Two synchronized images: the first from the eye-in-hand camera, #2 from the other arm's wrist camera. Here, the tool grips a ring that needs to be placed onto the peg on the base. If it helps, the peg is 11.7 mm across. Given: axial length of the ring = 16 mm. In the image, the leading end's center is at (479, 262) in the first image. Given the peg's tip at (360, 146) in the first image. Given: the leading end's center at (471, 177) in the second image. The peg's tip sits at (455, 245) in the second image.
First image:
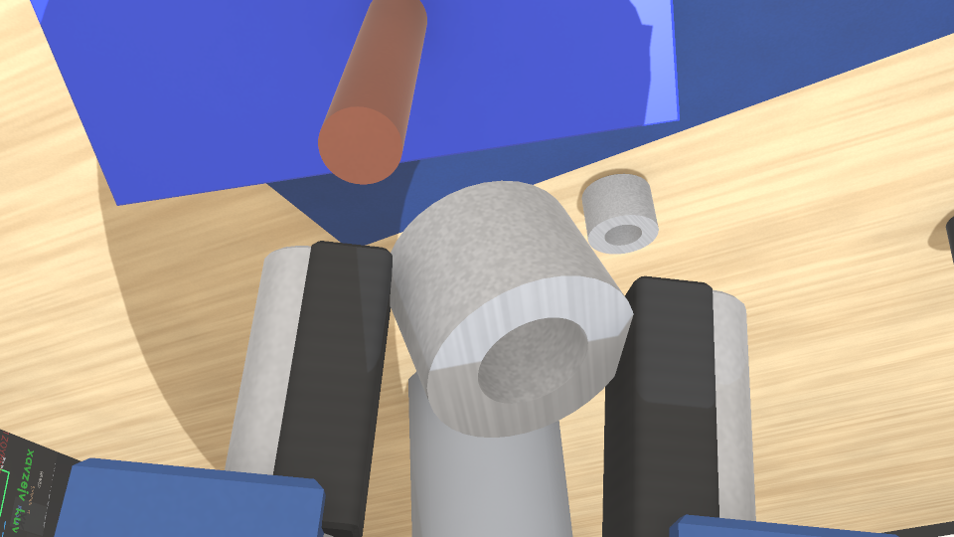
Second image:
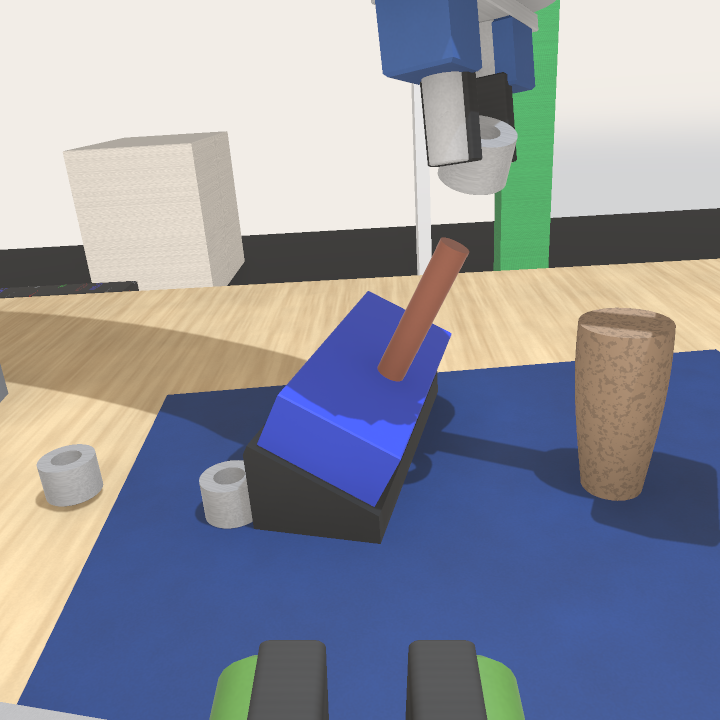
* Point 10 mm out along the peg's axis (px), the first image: (351, 178)
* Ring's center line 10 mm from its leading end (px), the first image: (511, 320)
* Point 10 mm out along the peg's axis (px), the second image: (467, 221)
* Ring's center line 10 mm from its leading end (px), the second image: (477, 149)
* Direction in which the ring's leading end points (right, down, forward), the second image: [-0.08, 0.72, 0.69]
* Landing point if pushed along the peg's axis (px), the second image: (436, 249)
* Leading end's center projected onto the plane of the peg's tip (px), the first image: (481, 160)
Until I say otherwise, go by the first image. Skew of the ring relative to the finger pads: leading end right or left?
Left
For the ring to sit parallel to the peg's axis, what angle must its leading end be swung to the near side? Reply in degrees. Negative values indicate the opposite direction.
-6
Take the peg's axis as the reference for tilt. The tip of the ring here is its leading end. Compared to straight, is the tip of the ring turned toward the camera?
Yes
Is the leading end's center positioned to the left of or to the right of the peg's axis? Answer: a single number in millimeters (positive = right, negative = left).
17
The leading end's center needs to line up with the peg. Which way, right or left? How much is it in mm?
17 mm left
